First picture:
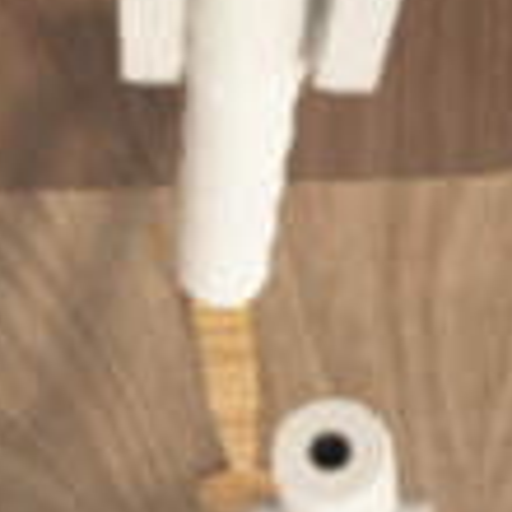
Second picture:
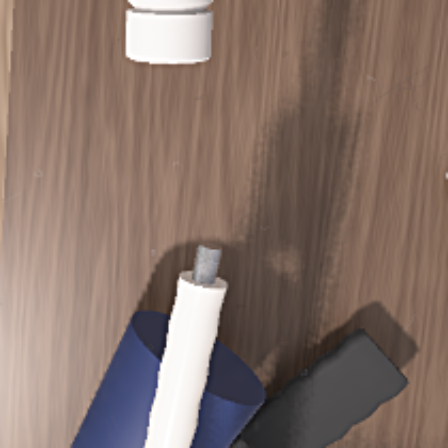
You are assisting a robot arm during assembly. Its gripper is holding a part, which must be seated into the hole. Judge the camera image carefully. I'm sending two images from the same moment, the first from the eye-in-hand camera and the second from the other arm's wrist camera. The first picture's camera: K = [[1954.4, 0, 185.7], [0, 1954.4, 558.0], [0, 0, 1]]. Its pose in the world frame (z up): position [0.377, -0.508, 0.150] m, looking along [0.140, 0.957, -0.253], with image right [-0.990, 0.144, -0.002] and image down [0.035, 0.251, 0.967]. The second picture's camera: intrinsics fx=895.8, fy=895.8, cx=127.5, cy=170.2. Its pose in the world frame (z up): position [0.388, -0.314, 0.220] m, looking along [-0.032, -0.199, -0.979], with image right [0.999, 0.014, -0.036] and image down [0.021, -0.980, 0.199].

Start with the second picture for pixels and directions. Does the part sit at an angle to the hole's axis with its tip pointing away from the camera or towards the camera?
Away
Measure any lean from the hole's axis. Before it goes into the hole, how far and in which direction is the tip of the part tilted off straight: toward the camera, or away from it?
4.7° away from the camera
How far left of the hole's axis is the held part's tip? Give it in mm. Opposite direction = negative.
-7.1
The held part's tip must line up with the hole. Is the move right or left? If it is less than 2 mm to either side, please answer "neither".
Left
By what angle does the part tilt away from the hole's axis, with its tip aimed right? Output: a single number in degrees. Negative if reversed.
9.6
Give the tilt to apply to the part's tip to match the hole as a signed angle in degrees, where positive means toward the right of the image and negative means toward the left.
-9.6°
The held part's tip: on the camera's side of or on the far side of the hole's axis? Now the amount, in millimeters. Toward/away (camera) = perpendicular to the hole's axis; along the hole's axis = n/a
Far side, 3.8 mm
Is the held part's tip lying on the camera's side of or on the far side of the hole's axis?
Far side
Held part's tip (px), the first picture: (218, 288)
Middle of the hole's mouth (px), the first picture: (330, 451)
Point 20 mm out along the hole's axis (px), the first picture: (313, 368)
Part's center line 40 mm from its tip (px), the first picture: (244, 56)
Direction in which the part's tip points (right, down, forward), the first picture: [-0.03, 0.25, 0.97]
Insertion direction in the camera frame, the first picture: [0.14, 0.32, 0.94]
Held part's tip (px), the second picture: (210, 246)
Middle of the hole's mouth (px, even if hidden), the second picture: (168, 57)
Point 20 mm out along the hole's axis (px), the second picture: (165, 191)
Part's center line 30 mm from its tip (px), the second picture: (173, 421)
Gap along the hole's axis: 29.7 mm
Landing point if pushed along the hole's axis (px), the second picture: (218, 54)
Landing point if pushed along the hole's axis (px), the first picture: (256, 421)
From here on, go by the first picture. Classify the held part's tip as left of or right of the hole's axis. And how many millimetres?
Left, 6.3 mm
